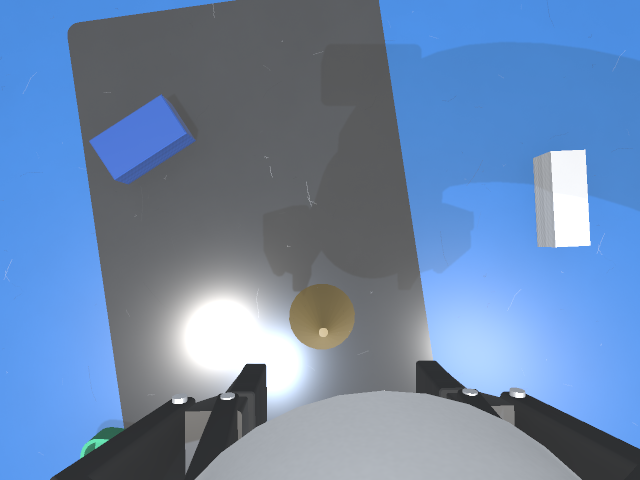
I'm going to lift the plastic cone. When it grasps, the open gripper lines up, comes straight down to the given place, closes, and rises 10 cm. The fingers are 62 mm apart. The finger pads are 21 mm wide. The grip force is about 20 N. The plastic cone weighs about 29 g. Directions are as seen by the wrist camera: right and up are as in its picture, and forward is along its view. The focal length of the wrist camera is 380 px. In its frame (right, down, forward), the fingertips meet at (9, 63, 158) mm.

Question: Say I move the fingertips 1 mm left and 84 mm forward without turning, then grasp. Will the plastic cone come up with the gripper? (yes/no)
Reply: yes

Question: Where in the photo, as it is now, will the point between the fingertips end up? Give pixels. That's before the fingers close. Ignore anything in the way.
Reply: (332, 339)

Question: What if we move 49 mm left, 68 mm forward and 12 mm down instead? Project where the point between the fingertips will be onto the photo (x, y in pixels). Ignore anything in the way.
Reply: (252, 365)

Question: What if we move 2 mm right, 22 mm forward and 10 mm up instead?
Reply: (343, 351)
